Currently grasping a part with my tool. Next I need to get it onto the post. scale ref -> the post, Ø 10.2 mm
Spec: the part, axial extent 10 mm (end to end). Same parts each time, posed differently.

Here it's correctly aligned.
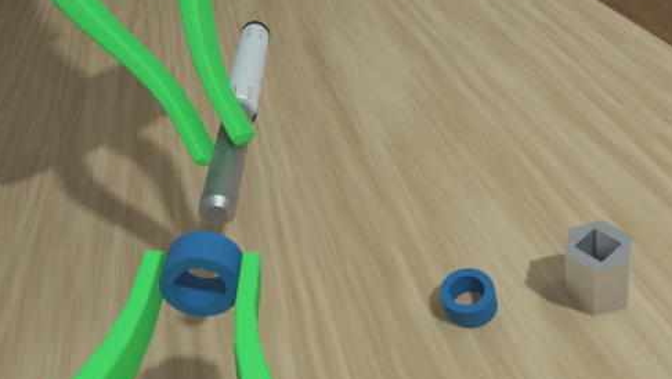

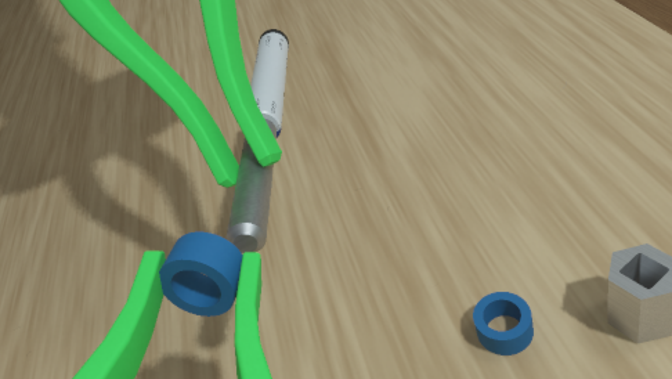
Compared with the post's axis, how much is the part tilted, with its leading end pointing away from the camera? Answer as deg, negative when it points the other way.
-5
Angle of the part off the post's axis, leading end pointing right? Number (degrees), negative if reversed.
+11
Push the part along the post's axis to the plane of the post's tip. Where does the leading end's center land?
x=213, y=243
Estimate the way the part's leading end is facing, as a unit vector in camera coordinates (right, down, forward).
[0.19, -0.58, 0.79]

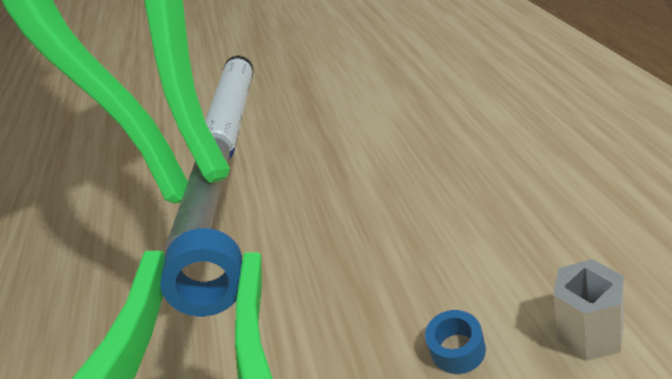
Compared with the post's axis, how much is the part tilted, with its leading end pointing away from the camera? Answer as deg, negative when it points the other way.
+7
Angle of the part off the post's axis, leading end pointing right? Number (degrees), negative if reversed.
-5
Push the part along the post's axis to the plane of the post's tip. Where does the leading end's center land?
x=207, y=245
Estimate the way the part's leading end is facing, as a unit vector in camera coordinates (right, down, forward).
[-0.14, -0.42, 0.90]

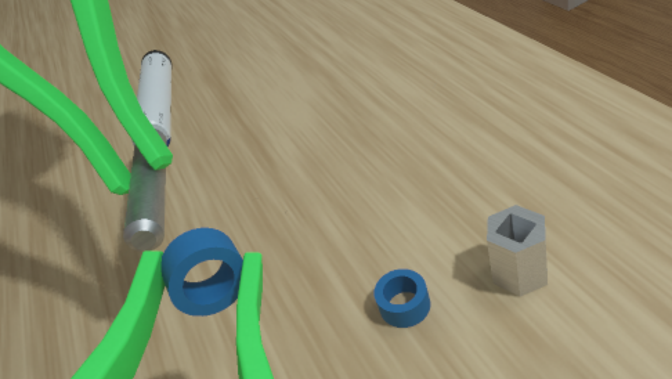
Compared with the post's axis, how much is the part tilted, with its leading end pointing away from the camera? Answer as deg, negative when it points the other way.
+6
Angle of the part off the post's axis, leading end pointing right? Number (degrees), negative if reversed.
-12
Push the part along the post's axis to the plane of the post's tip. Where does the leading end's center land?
x=197, y=233
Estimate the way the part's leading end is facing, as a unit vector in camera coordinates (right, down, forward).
[-0.42, -0.40, 0.82]
